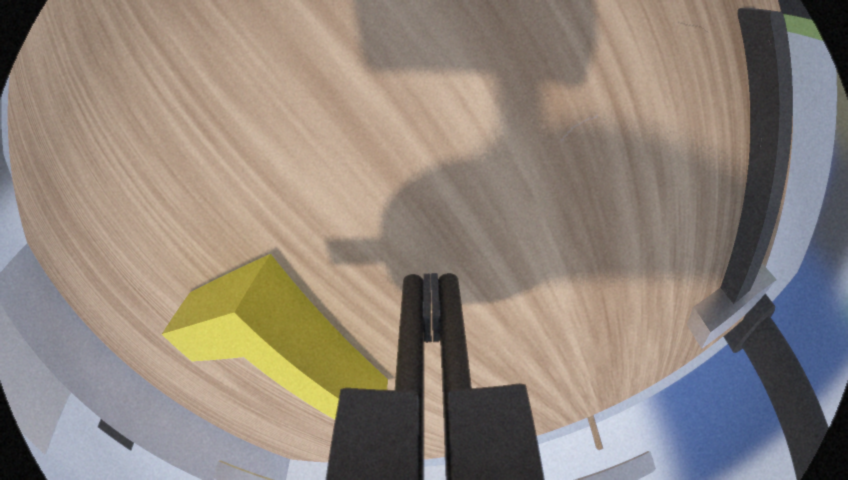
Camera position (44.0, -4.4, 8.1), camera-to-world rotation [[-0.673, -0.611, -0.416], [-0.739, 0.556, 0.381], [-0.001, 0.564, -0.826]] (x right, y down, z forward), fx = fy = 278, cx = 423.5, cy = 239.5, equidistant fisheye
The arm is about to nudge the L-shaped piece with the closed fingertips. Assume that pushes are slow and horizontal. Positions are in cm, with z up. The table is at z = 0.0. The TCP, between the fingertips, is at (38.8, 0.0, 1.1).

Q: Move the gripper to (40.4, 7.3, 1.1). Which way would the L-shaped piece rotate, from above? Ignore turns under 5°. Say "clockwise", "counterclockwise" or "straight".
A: straight
